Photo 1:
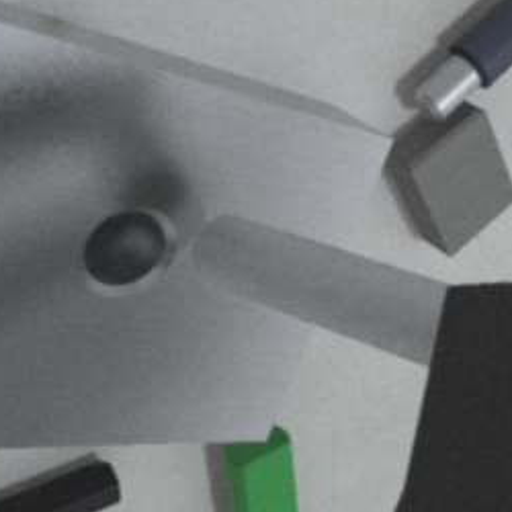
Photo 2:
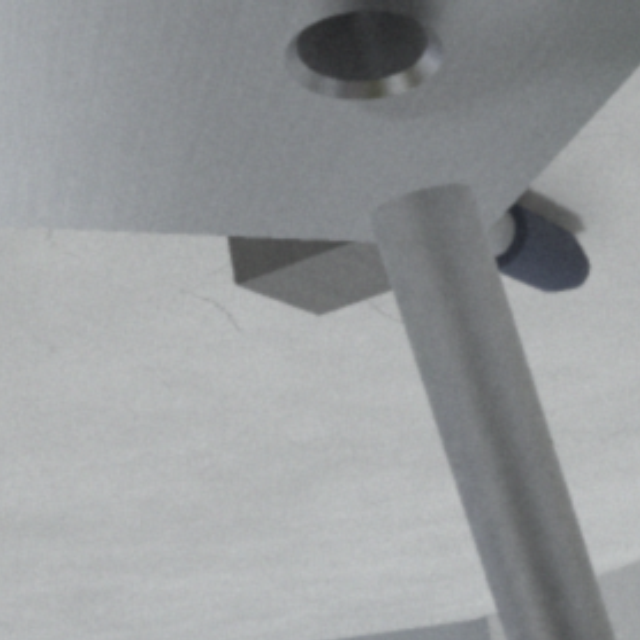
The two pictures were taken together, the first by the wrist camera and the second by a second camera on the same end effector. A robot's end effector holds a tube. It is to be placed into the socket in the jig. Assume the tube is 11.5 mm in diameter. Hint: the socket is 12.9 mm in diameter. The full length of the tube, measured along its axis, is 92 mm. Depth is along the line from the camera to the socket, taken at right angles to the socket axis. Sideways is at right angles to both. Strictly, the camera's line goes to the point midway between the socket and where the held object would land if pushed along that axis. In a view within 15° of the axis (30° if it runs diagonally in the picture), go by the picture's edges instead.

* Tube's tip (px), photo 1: [223, 249]
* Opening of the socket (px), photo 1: [129, 252]
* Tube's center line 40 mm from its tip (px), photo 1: [416, 317]
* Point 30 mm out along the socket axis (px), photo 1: [225, 340]
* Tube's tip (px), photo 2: [421, 204]
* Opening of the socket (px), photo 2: [365, 58]
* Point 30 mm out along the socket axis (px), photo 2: [416, 346]
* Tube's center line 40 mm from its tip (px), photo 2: [535, 559]
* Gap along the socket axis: 11 mm
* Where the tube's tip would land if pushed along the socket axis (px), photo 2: [403, 105]
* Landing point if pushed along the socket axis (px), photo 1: [187, 221]

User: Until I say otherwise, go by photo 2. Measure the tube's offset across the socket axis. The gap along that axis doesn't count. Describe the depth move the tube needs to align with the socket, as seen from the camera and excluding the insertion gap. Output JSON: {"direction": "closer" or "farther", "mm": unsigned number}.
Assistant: {"direction": "closer", "mm": 10}

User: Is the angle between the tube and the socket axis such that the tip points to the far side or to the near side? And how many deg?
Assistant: Near side, 10.7°

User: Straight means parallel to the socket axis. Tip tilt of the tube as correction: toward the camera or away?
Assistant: As correction, the tip should be tilted 10.7° away from the camera.

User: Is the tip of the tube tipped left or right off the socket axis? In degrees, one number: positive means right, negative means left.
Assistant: -7.8

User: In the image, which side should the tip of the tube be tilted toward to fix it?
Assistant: Right

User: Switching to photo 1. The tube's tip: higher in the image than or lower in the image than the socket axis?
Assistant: Higher

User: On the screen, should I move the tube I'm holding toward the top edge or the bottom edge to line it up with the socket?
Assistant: bottom

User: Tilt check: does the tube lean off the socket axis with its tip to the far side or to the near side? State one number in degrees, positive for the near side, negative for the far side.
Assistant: 0.5

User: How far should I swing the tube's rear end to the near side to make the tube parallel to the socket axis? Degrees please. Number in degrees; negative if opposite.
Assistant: 0.5
